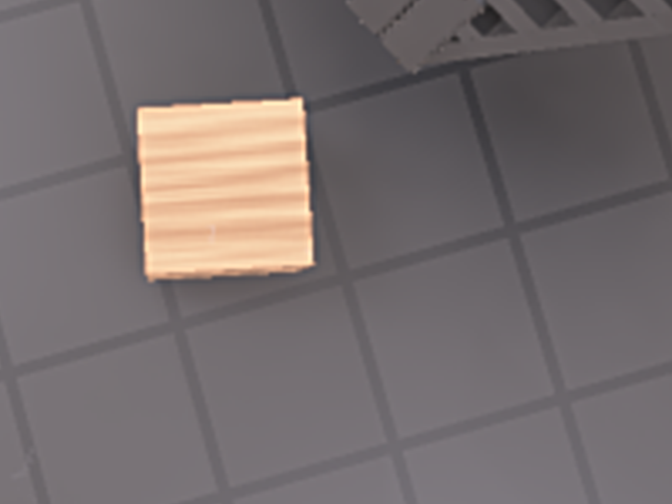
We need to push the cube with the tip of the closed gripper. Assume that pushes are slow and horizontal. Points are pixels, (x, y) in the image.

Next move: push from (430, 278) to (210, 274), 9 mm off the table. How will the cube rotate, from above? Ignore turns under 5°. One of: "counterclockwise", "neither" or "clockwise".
clockwise
